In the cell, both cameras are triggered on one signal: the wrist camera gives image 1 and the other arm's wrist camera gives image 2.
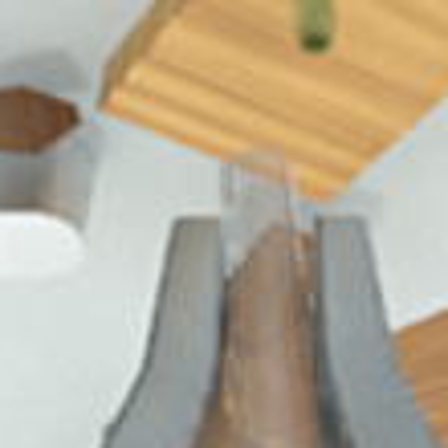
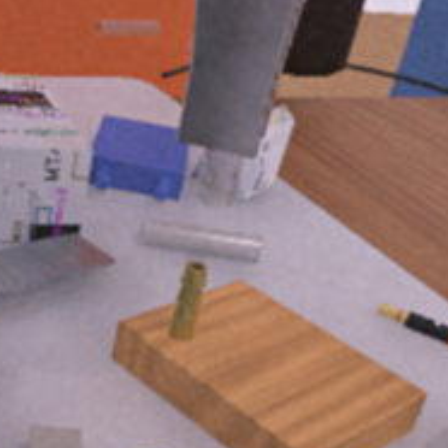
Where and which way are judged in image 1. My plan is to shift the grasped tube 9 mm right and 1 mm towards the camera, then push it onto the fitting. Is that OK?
Not yet. Tilt the grasped tube's rear end 3.9° left and 2.6° away from the camera, pivoting on its leading end. Then make that move, and guide it straight on.
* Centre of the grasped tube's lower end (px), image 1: x=255, y=169
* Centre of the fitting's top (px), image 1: x=315, y=42
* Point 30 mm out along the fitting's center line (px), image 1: x=323, y=205
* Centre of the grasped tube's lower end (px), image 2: x=215, y=201
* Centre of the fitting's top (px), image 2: x=196, y=266
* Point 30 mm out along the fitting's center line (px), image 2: x=221, y=161
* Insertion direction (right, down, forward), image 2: [-0.13, 0.84, 0.52]
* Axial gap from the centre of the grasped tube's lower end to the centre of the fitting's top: 23 mm
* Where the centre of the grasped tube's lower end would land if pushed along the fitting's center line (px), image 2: x=196, y=282
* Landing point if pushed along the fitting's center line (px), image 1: x=256, y=49
